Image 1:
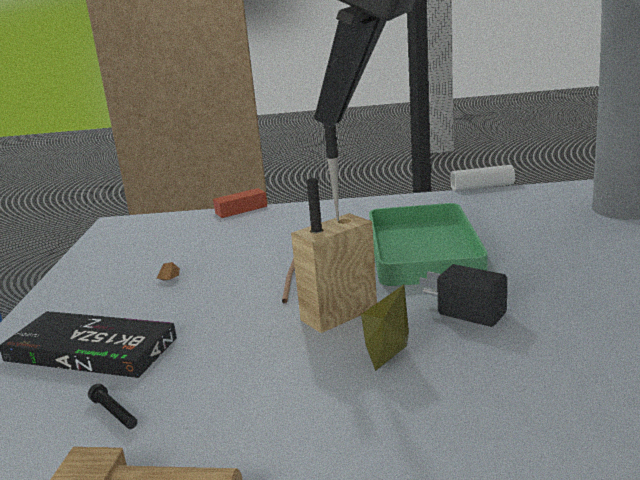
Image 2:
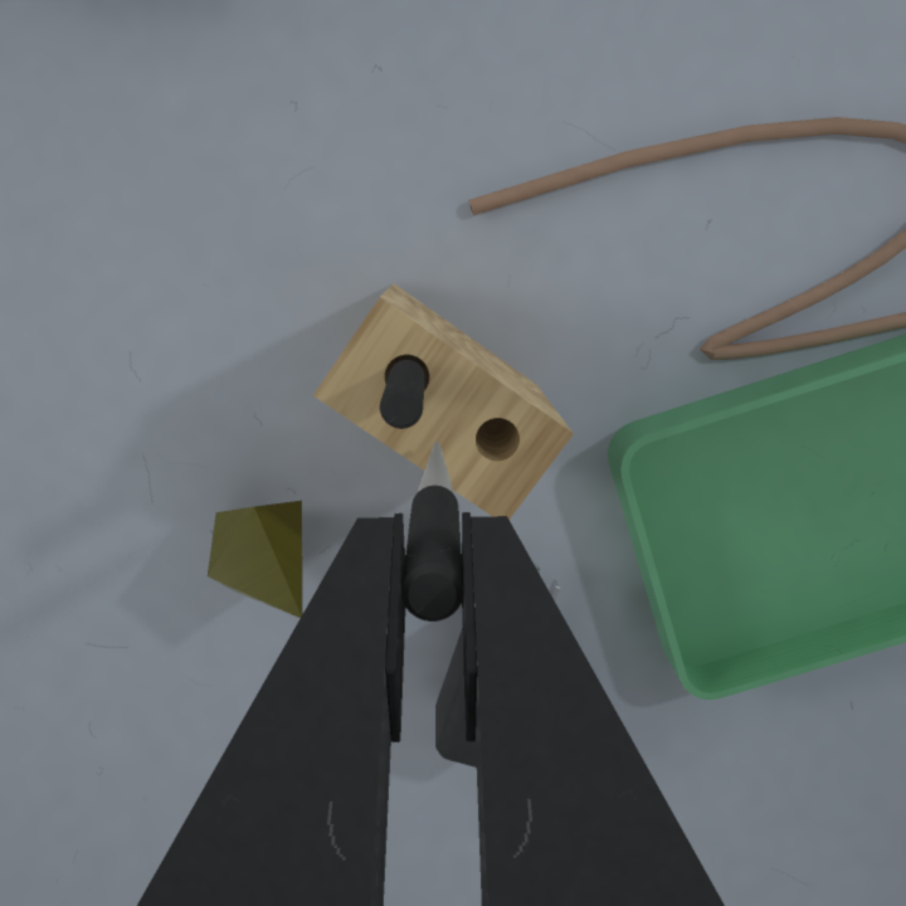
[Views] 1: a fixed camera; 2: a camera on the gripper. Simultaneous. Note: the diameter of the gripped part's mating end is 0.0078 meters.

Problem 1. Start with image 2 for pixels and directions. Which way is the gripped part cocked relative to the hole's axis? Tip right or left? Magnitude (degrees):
1 degree right
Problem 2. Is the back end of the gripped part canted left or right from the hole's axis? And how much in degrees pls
1 degree left
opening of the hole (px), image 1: [344, 221]
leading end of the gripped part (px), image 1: [337, 220]
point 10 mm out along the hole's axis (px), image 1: [343, 209]
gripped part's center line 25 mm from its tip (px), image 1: [335, 189]
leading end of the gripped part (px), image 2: [437, 444]
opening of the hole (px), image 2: [497, 439]
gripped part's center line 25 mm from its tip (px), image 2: [436, 471]
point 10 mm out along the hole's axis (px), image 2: [500, 448]
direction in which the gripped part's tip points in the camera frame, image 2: [-0.01, -0.23, 0.97]
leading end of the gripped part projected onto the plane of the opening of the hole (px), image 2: [436, 438]
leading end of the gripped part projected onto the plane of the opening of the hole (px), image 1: [338, 228]
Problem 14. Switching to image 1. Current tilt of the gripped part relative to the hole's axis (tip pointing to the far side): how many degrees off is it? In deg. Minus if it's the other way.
+1
